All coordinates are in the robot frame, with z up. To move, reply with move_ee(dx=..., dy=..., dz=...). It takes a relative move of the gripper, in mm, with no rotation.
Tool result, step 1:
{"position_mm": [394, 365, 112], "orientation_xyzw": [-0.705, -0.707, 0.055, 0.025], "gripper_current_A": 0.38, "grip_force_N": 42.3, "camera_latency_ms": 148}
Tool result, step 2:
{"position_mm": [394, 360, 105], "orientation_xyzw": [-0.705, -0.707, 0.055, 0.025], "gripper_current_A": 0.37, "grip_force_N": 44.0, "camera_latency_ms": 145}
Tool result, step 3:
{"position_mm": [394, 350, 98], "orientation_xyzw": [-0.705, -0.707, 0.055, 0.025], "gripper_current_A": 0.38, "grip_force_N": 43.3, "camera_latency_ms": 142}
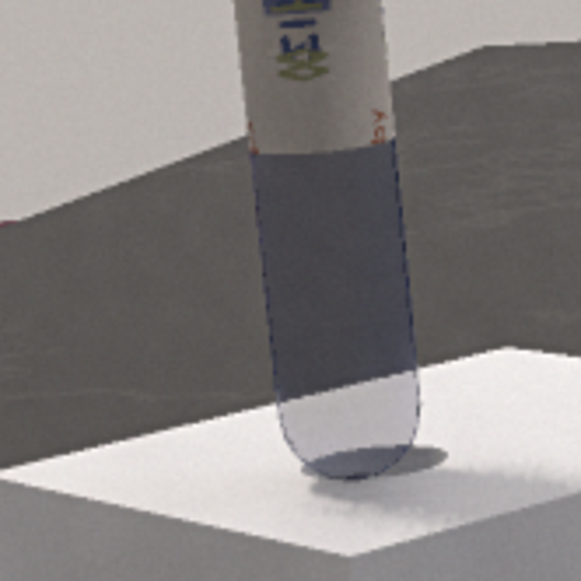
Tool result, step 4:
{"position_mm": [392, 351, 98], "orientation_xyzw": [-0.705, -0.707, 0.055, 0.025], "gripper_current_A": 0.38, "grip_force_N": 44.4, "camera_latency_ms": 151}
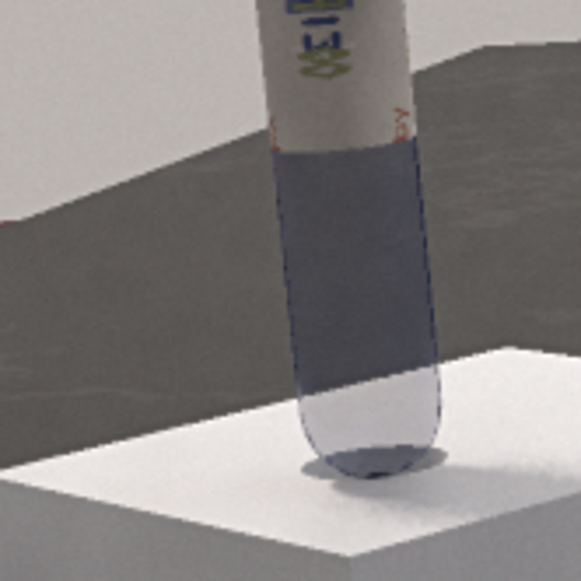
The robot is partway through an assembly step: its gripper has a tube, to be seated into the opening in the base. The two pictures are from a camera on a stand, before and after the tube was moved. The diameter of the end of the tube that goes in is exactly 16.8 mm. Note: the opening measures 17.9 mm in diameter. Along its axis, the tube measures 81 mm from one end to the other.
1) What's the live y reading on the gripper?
351

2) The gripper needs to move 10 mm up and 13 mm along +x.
move_ee(dx=13, dy=0, dz=10)

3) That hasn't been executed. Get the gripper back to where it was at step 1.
move_ee(dx=2, dy=14, dz=14)

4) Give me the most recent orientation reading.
[-0.705, -0.707, 0.055, 0.025]
